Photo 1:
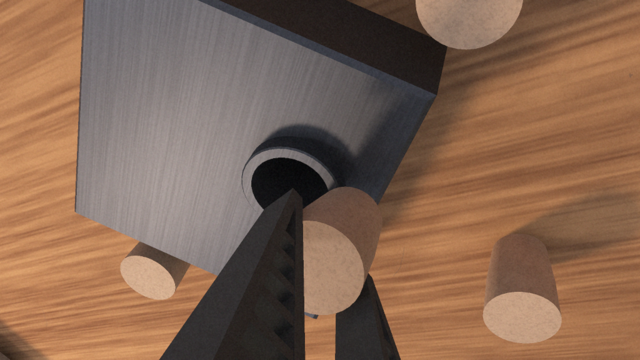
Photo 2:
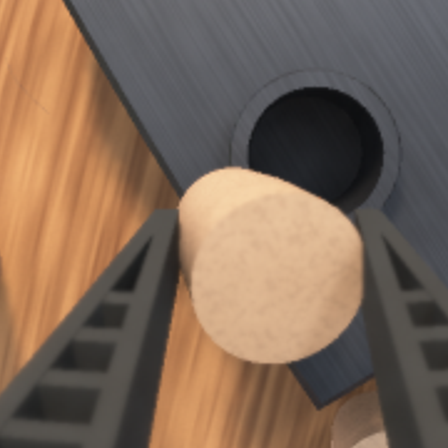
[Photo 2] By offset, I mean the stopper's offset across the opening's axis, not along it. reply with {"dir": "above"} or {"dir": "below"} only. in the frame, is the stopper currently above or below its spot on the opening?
{"dir": "below"}

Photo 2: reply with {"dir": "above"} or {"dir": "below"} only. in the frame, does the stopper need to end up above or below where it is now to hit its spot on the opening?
{"dir": "above"}

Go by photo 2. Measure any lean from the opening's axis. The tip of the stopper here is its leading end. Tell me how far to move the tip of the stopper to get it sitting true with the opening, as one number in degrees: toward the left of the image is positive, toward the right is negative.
-15°

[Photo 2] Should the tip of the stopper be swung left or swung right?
It should be swung right.

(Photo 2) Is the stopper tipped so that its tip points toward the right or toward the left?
Its tip points toward the left.

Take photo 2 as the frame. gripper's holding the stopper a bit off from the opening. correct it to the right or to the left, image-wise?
to the right

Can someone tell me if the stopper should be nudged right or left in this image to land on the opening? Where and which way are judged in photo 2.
It should be nudged right.

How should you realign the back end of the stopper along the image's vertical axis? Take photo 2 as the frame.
Tilt it up
